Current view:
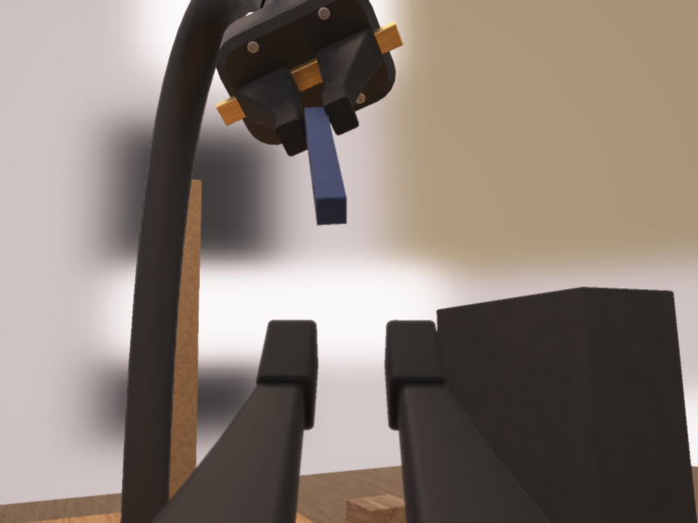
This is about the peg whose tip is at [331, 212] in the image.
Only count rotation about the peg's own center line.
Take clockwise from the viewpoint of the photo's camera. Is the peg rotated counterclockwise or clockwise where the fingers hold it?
Clockwise
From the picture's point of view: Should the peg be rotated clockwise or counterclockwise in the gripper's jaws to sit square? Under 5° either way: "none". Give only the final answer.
Counterclockwise
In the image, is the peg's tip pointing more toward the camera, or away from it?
Toward
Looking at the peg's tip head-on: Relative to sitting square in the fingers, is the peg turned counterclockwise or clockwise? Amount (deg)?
23° clockwise
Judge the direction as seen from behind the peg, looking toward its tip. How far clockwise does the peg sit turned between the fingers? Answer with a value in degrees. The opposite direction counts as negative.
-23
